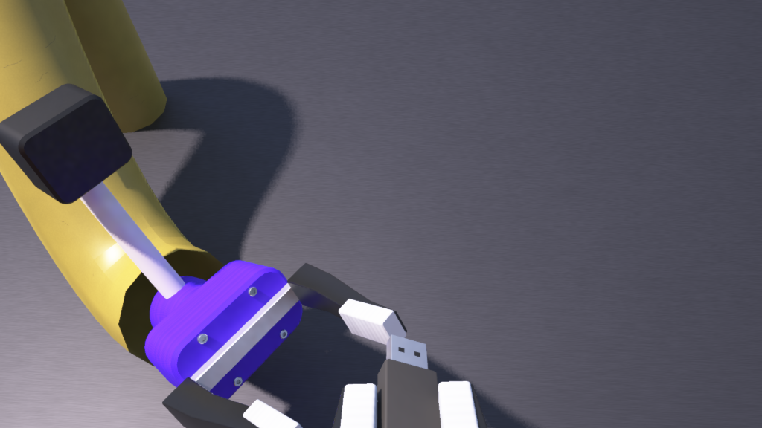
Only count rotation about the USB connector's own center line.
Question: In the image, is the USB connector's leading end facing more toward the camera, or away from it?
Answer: away
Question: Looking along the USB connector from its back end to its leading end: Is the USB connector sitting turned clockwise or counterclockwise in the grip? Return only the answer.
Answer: clockwise
